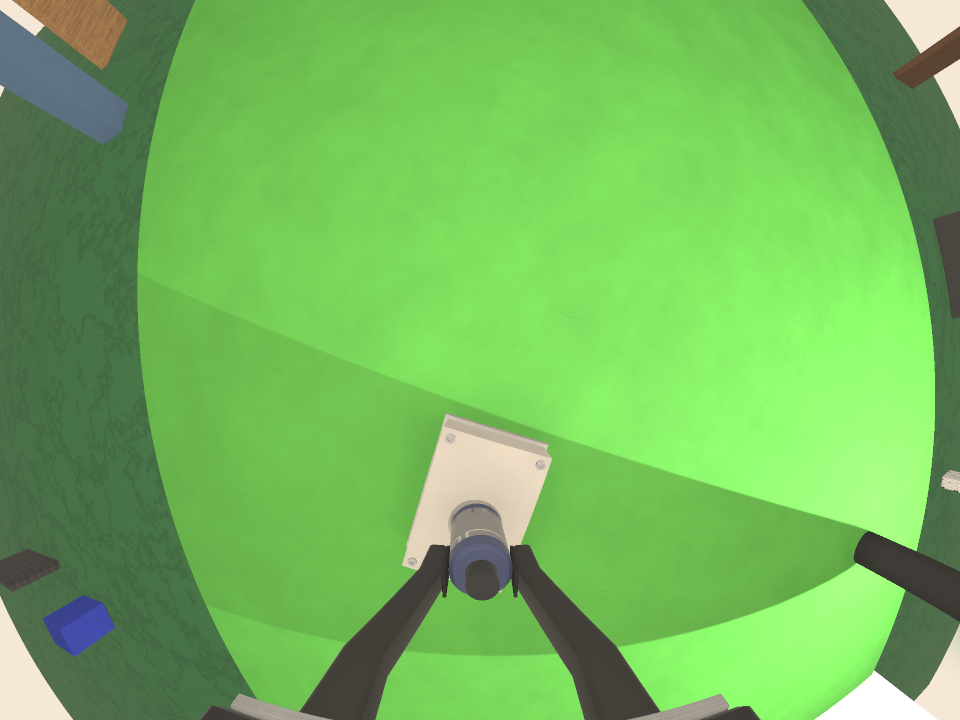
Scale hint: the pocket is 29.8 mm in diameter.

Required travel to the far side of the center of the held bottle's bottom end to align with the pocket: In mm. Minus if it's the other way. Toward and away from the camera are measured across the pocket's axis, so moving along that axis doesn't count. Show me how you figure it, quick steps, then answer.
Leading end at [476, 525], pocket at [475, 524]
Gap along the axis ≈ 8.6 mm
Pushed straight in, it lands at [476, 519]
Its miss has a component of 5.3 px to the near side
Scale that way ≈ 1.49 px/mm
Offset = 5.3 / 1.49 = 3.6 mm
Final answer: +3.6
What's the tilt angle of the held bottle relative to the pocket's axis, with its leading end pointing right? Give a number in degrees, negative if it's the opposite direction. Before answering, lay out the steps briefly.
Leading end at [476, 525]
50 mm back along its center line: [480, 566]
If it were straight, that would be at [475, 568]
The difference has a component of 4.9 px right
At about 2.21 px/mm, that's 4.9 / 2.21 = 2.2 mm
Its rear end leans asin(2.2 / 50) = 3° that way, so its leading end points left
Final answer: -3
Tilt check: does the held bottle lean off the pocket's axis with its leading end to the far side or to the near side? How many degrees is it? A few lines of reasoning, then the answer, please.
Leading end at [476, 525]
50 mm back along its center line: [480, 566]
If it were straight, that would be at [475, 568]
The difference has a component of 1.9 px to the near side
At about 1.81 px/mm, that's 1.9 / 1.81 = 1.0 mm
Its rear end leans asin(1.0 / 50) = 1° that way, so its leading end points to the far side
Final answer: 1° to the far side
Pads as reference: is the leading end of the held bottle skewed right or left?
Left
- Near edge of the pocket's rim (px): [475, 501]
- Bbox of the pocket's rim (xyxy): [450, 502, 499, 546]
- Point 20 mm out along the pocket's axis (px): [474, 539]
